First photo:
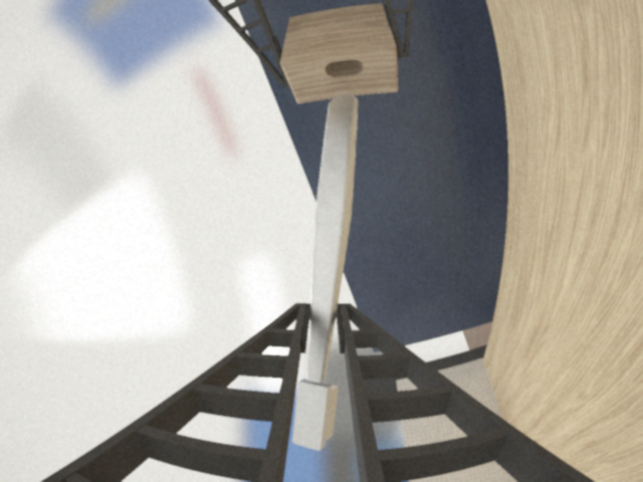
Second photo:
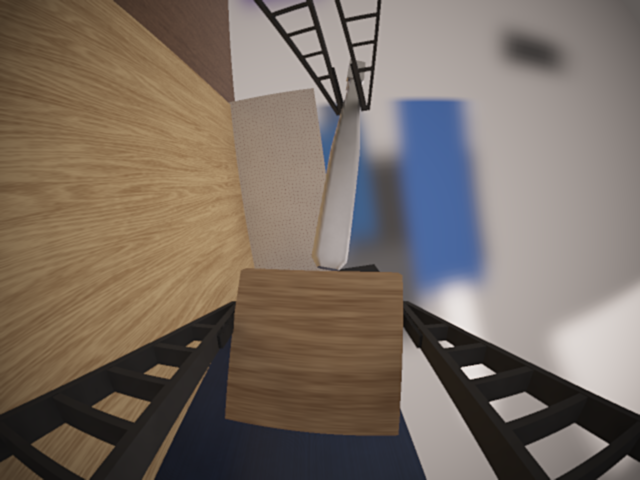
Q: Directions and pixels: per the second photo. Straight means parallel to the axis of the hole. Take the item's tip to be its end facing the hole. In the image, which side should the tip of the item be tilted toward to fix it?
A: Right
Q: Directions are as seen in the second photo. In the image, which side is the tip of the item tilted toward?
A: Left
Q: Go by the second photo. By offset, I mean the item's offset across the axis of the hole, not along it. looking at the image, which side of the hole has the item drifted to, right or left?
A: right
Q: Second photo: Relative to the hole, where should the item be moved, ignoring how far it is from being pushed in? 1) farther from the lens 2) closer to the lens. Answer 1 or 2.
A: 2
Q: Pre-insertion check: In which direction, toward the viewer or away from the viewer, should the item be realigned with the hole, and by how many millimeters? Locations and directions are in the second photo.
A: Toward the viewer, 12.1 mm
